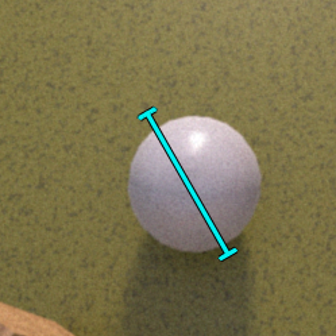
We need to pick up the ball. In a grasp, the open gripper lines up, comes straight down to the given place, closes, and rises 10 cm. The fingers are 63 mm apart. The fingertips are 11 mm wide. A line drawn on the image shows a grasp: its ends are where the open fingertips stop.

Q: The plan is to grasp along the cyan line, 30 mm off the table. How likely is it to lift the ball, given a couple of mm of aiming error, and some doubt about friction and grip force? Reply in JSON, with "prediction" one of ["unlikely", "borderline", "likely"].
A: {"prediction": "likely"}
